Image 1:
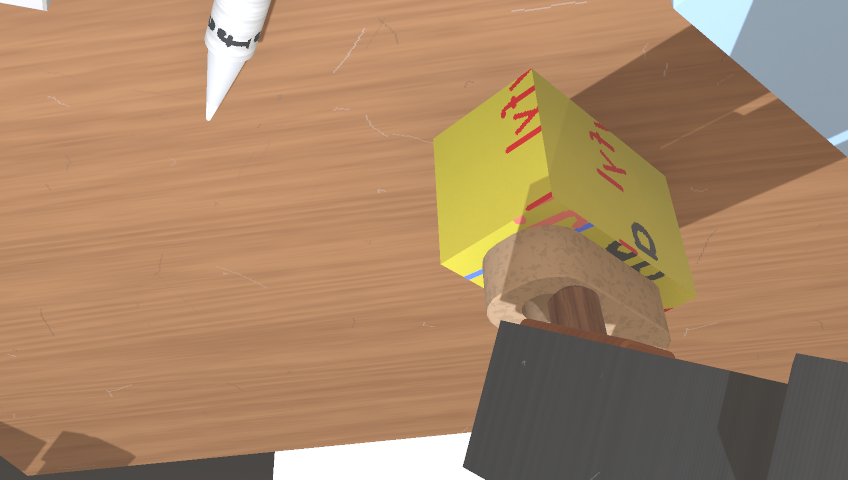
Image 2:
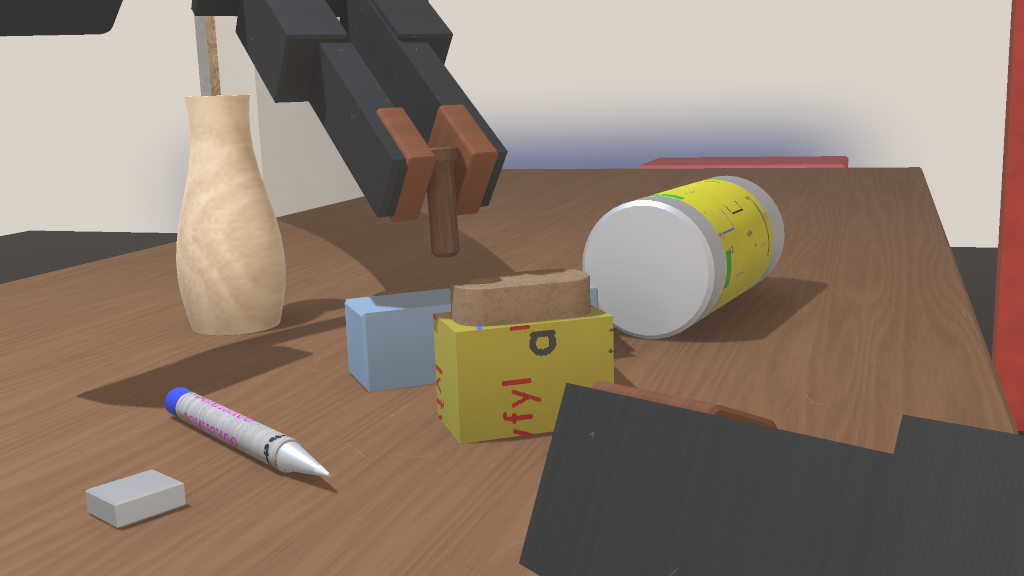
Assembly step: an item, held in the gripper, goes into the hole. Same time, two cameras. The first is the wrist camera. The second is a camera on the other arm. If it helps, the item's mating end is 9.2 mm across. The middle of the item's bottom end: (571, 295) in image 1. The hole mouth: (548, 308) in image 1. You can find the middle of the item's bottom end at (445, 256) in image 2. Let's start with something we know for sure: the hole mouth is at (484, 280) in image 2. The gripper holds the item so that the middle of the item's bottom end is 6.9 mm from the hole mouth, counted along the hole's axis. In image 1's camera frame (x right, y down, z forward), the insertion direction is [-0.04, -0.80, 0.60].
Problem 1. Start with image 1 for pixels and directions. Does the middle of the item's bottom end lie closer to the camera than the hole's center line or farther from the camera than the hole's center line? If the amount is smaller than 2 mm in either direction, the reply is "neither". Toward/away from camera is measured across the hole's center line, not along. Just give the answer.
closer
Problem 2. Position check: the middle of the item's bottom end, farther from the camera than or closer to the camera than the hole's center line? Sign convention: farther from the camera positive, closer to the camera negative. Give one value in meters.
-0.014
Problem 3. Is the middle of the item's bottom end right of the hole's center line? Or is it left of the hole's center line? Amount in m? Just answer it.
right, 0.005 m
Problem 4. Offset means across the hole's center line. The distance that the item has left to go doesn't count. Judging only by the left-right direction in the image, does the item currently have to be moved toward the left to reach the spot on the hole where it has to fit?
Yes
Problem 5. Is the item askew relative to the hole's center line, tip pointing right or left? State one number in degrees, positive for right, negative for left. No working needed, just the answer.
-2
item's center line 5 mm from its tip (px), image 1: (576, 318)
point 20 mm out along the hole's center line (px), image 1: (561, 400)
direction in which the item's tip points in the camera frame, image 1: [-0.06, -0.77, 0.64]
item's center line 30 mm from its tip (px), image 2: (438, 163)
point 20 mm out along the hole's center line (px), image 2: (482, 218)
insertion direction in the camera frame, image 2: [0.03, 0.98, 0.19]
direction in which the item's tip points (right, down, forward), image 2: [0.07, 0.99, 0.15]
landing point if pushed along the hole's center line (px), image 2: (446, 277)
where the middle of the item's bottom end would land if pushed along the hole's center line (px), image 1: (566, 264)
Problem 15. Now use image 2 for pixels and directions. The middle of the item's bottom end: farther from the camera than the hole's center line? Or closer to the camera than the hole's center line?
farther
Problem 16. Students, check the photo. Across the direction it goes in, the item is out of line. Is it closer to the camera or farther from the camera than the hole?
Farther
